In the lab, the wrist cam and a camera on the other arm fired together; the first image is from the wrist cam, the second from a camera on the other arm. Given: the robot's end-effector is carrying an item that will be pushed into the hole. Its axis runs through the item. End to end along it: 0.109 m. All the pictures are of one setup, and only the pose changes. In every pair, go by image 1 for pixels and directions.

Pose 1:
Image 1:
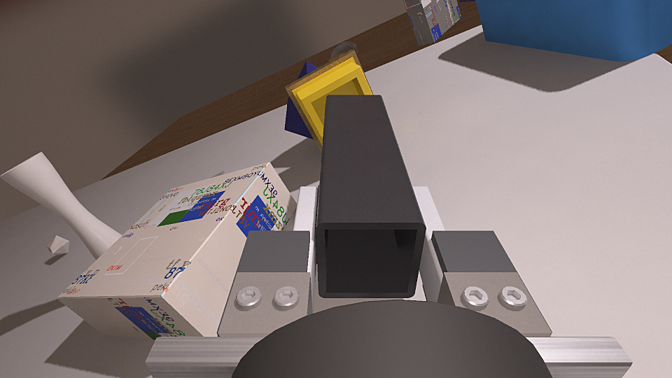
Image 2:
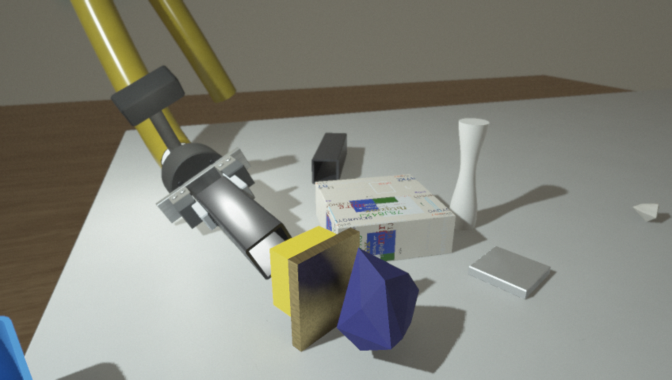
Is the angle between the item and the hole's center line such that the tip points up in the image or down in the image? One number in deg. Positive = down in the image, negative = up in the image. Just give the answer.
-6.9
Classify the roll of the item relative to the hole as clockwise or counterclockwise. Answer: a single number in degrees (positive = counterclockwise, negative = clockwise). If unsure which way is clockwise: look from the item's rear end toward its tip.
-25.7
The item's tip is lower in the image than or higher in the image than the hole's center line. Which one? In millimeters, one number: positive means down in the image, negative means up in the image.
-0.1
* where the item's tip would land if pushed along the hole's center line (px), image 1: [344, 112]

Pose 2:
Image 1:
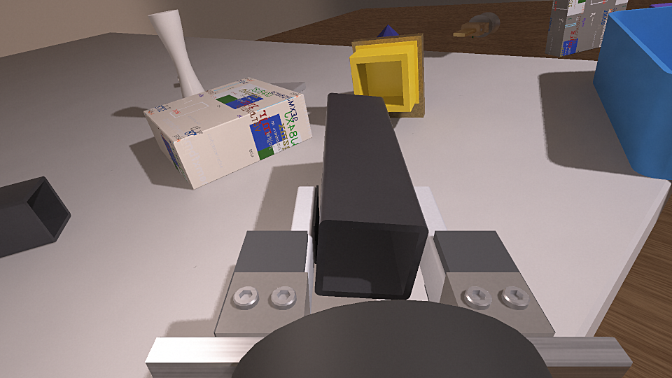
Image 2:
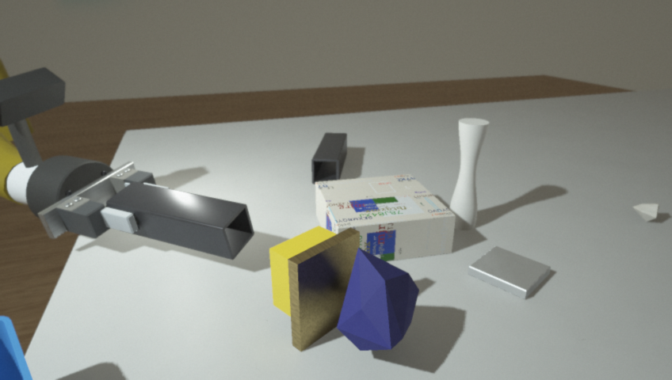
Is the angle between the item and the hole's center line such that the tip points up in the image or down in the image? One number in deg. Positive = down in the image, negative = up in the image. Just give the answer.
3.3
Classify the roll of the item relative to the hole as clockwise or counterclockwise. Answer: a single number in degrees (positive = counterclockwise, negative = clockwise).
-13.6
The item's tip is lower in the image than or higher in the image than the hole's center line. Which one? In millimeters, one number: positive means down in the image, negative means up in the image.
-0.1
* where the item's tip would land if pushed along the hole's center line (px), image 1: [380, 84]

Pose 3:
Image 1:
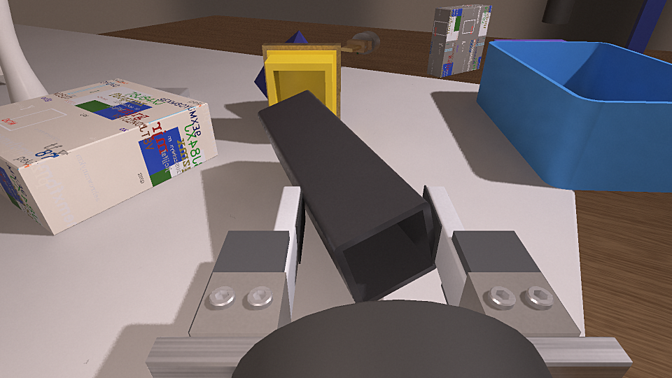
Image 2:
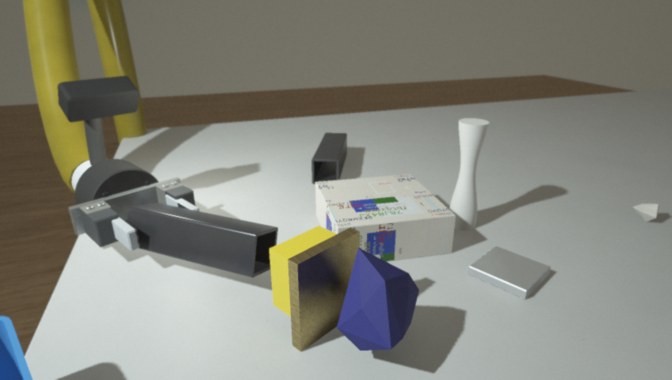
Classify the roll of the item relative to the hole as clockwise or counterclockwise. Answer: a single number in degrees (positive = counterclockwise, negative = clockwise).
17.2
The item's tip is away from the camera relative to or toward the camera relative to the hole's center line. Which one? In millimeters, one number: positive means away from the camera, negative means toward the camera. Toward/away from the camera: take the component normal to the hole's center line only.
5.3
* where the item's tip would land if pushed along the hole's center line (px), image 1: [298, 104]

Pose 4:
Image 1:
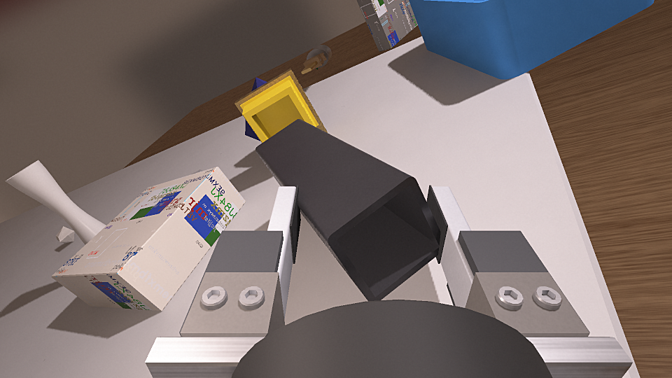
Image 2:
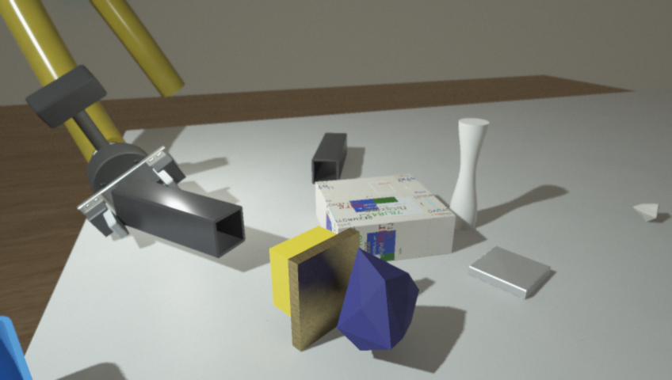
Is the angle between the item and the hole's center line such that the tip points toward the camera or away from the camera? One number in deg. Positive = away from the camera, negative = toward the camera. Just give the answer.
6.3
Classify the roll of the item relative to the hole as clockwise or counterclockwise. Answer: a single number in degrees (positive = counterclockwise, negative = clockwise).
-0.2
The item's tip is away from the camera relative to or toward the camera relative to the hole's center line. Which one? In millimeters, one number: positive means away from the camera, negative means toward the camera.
-1.7
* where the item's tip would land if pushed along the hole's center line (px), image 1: [286, 120]

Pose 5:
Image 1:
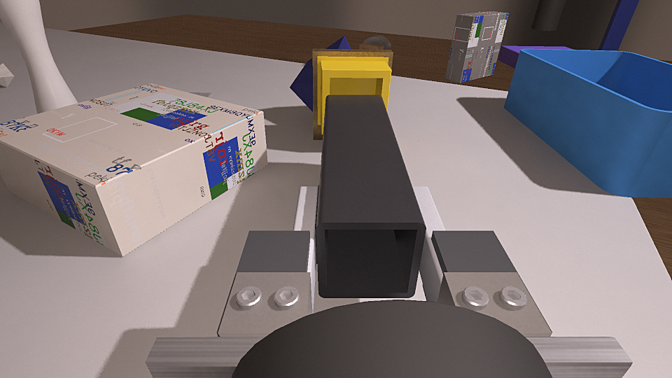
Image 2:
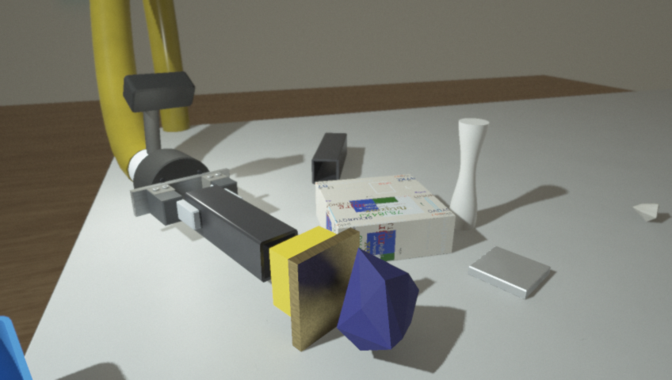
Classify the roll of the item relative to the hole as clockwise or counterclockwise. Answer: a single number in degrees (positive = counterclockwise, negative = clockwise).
1.5
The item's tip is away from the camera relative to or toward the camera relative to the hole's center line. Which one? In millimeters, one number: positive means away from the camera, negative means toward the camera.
2.2
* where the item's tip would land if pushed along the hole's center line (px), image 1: [349, 109]

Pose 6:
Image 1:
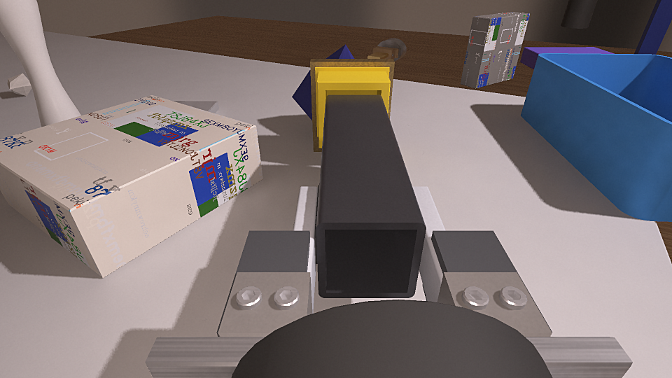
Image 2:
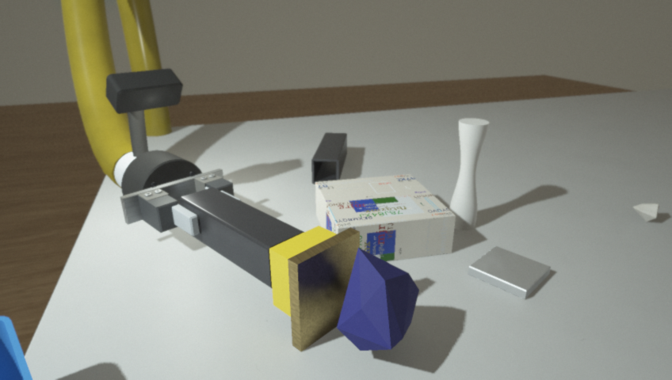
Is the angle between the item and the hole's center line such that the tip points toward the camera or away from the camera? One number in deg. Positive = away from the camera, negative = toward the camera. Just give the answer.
0.0
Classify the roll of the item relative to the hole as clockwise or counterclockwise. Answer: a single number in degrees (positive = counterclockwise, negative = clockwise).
0.0
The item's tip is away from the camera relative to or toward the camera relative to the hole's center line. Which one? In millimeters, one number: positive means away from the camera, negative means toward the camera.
0.0
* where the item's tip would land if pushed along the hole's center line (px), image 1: [352, 116]
